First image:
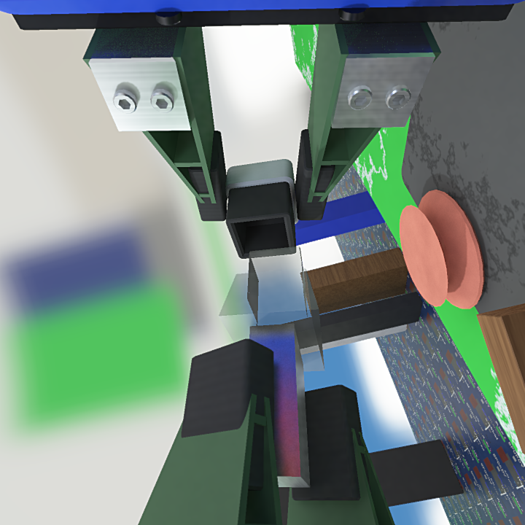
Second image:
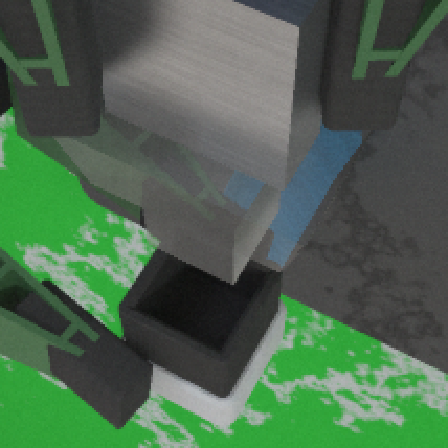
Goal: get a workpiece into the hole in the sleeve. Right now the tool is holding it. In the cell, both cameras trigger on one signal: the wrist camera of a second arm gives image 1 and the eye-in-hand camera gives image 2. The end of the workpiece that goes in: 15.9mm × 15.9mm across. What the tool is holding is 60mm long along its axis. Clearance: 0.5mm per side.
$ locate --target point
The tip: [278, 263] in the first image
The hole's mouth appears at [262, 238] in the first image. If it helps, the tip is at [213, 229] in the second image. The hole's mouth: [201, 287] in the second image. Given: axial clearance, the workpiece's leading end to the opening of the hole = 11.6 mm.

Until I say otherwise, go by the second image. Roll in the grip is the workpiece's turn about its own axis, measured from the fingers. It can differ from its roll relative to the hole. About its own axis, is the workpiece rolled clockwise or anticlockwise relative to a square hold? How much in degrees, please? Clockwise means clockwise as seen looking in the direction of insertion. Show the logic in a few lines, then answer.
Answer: Across its tip, its midline runs from [174, 211] to [254, 248]
Square in the fingers, that would run from [168, 230] to [259, 228]
So it's rolled about 30° clockwise
So: Clockwise, 30 degrees
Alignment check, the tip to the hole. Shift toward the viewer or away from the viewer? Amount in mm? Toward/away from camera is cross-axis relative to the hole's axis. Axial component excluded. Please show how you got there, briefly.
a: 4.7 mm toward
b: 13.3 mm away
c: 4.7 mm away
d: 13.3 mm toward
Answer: The second image: tip at [213, 229], hole at [201, 287]
The first image: tip at [278, 263], hole at [262, 238]
Let g be the gap along the axis, d the offset away from the second image's camera, and s the offset to the right in the second image
s ≈ 2.4 mm
In the second image it looks 9.5 mm out along the axis: 0.46 g + 0.89 d - 0.01 s = 9.5
In the first image it looks 7.9 mm out along the axis: 0.76 g - 0.43 d + 0.49 s = 7.9
Solving: g = 11.5 mm, d = 4.7 mm
So: a
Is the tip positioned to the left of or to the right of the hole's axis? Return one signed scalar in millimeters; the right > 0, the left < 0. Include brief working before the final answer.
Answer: Tip at [213, 229], hole at [201, 287]
Gap along the axis ≈ 11.6 mm
Pushed straight in, it lands at [214, 263]
Its miss has a component of 13.9 px to the right
Scale that way ≈ 5.74 px/mm
Offset = 13.9 / 5.74 = 2.4 mm
So: 2.4
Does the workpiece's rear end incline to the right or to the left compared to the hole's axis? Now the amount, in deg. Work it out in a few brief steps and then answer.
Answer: Tip at [213, 229]
50 mm back along its center line: [209, 15]
If it were straight, that would be at [210, 16]
The difference has a component of 0.9 px to the left
At about 8.32 px/mm, that's 0.9 / 8.32 = 0.1 mm
Its rear end leans asin(0.1 / 50) = 0° that way
So: 0 degrees
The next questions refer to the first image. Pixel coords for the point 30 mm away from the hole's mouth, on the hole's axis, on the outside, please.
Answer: [261, 315]
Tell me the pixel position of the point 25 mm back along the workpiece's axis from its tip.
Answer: [279, 333]
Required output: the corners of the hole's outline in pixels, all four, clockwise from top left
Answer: [233, 224], [283, 219], [289, 250], [244, 255]
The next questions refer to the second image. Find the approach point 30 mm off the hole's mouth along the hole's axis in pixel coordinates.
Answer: [197, 193]
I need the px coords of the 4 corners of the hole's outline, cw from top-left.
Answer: [183, 230], [267, 270], [220, 348], [133, 305]
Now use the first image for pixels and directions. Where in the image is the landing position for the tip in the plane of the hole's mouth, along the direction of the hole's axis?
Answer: [277, 236]
